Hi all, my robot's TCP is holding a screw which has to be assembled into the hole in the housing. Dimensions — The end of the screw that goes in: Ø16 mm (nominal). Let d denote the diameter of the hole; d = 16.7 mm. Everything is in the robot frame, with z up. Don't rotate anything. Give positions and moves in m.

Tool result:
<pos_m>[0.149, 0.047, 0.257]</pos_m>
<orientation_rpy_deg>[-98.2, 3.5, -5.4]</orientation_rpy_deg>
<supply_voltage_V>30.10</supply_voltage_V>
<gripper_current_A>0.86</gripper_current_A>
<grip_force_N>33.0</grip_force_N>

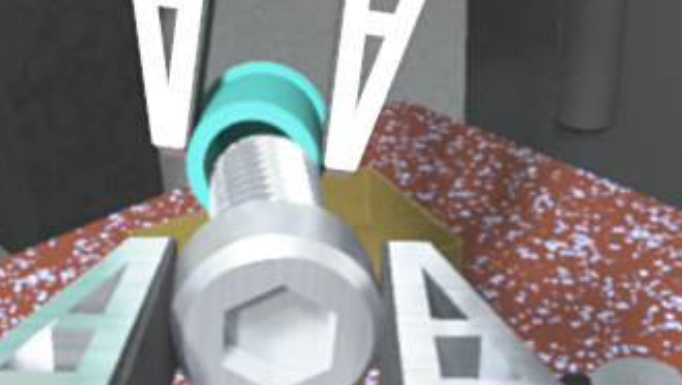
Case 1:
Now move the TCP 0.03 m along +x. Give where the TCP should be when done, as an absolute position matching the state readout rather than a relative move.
[0.179, 0.047, 0.257]
